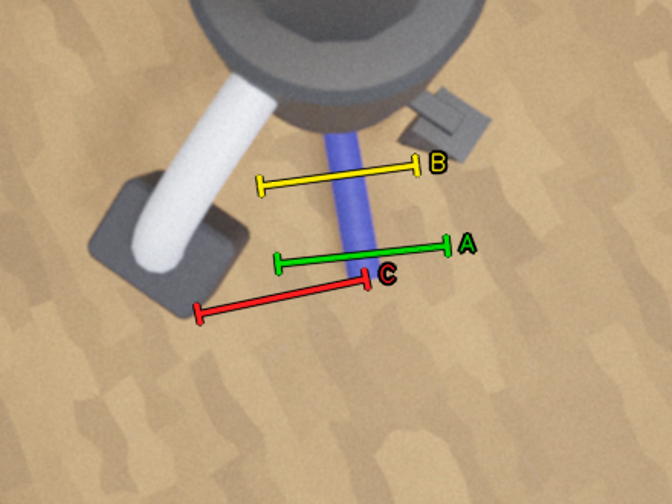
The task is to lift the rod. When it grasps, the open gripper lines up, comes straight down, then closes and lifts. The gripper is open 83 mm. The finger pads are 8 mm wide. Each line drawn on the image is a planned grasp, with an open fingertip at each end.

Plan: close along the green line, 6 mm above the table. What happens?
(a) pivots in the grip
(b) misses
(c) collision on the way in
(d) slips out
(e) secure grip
e
